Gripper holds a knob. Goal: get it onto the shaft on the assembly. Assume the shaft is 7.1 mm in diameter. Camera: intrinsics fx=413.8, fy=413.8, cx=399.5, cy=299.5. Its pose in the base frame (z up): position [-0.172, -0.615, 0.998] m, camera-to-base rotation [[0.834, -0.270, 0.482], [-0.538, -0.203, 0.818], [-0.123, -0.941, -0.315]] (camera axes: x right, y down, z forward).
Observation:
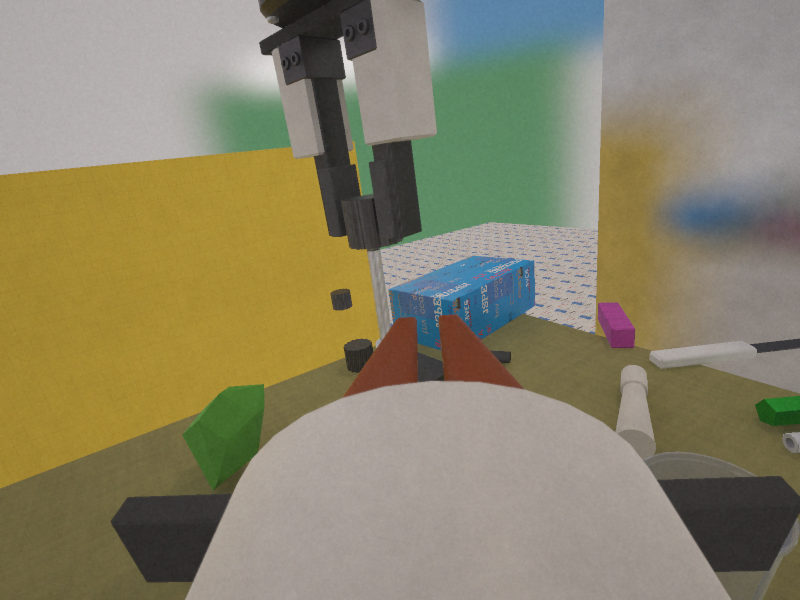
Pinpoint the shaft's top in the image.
(373, 248)
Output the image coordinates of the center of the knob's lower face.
(376, 243)
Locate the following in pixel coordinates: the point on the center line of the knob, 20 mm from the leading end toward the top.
(370, 203)
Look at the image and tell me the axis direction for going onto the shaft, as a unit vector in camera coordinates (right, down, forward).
[0.12, 0.94, 0.31]
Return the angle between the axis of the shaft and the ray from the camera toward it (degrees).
79 degrees
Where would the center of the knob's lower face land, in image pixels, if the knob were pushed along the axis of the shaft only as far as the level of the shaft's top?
(377, 248)
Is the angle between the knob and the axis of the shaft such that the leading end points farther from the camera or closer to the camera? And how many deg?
Farther, 1 degree
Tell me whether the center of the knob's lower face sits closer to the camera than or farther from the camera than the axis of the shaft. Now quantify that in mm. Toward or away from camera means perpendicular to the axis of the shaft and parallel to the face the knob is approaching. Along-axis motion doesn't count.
Unclear from this view: probably between 10.0 mm closer and 2.0 mm farther. A closer look or another angle would help.
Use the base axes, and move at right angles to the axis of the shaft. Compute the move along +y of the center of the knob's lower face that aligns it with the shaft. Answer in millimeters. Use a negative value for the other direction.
1.2
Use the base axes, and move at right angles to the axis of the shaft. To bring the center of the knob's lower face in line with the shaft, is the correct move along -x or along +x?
-x
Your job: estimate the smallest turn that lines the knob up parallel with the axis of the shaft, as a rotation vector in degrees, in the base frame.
[0, 1, 0]
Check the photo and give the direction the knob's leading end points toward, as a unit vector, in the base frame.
[0.02, 0.00, -1.00]
